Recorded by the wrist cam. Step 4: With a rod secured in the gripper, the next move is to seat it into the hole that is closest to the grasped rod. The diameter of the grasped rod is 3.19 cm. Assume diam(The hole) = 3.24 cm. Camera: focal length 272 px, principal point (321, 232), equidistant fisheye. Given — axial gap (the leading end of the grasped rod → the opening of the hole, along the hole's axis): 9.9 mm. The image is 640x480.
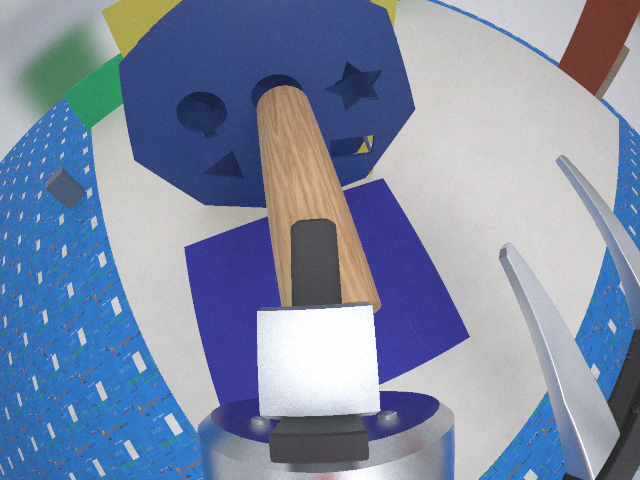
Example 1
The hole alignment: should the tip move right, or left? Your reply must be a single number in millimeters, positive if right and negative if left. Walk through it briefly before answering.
Tip at (283, 108), hole at (277, 96)
Gap along the axis ≈ 9.9 mm
Pushed straight in, it lands at (282, 100)
Its miss has a component of 4.4 px right
Scale that way ≈ 1.61 px/mm
Offset = 4.4 / 1.61 = 2.7 mm
Answer: -2.7
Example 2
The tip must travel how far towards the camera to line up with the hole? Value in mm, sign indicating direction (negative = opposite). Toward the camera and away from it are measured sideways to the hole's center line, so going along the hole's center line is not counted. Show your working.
Tip at (283, 108), hole at (277, 96)
Gap along the axis ≈ 9.9 mm
Pushed straight in, it lands at (282, 100)
Its miss has a component of 4.0 px away from the camera
Scale that way ≈ 1.29 px/mm
Offset = 4.0 / 1.29 = 3.1 mm
Answer: 3.1
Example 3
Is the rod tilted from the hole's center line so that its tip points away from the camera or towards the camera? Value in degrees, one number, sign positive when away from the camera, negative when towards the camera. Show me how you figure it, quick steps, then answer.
If it were straight, the rod would be seen about 36° from end-on
It's seen about 31° from end-on
Its rear end leans 36 - 31 = 5° towards the camera, so its tip points away from the camera
Answer: 5
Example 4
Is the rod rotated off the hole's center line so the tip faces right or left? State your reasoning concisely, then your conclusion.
Tip at (283, 108)
50 mm back along its center line: (295, 162)
If it were straight, that would be at (290, 169)
The difference has a component of 5.7 px right
At about 2.11 px/mm, that's 5.7 / 2.11 = 2.7 mm
Its rear end leans asin(2.7 / 50) = 3° that way, so its tip points left
Answer: left
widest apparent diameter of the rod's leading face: 53 px
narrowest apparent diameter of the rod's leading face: 43 px
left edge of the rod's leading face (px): (256, 113)
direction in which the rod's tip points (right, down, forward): [-0.22, -0.82, 0.52]
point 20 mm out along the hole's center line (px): (279, 115)
